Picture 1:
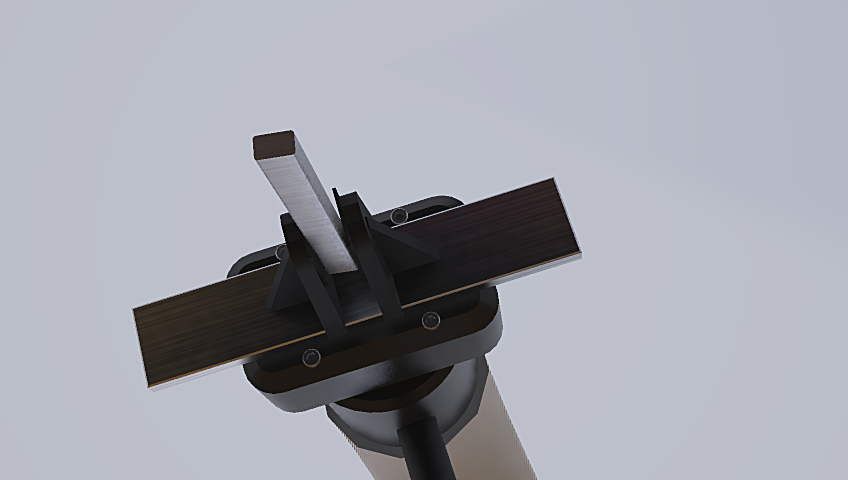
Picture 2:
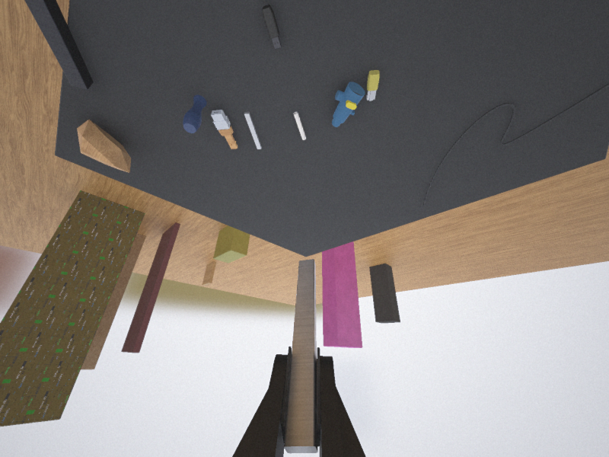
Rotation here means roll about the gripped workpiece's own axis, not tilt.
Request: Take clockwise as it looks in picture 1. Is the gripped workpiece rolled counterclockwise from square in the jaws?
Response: no

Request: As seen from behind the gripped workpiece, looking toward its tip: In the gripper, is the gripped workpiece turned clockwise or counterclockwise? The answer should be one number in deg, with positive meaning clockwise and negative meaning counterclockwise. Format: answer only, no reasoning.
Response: -10

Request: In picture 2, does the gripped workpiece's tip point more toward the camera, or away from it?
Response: away

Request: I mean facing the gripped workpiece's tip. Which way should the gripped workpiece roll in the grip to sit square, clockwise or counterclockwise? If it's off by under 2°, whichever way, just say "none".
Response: counterclockwise

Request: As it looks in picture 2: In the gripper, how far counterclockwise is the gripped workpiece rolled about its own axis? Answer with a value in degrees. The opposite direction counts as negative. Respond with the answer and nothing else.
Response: 10
